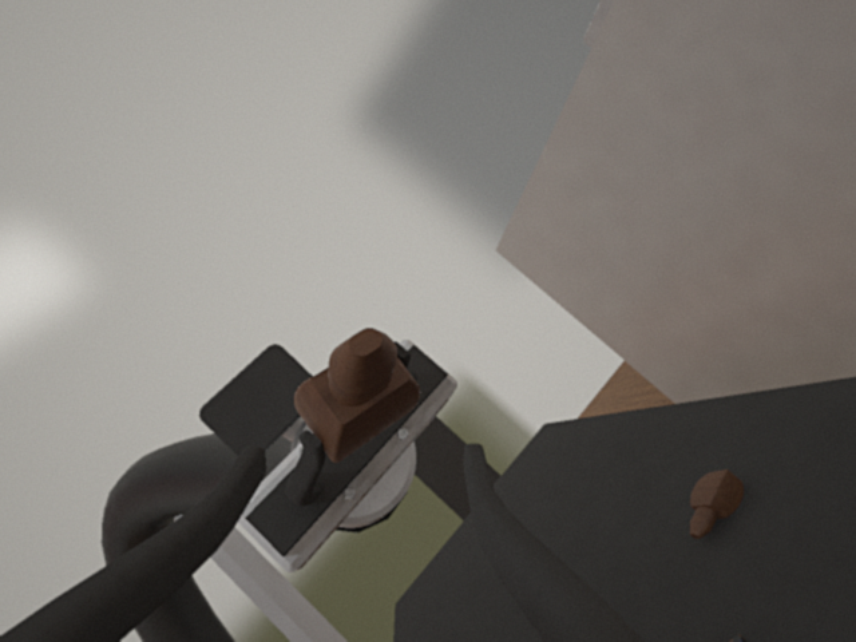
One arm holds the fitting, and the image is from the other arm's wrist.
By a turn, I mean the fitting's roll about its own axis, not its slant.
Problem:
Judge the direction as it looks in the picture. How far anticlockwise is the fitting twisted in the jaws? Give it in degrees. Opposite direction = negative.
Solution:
-12
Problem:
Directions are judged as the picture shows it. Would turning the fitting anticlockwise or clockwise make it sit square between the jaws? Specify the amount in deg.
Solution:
12° anticlockwise
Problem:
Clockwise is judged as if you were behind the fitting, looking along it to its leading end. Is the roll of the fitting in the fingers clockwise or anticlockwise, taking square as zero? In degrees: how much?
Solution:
12° anticlockwise
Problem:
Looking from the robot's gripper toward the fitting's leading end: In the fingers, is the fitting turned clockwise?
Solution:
no
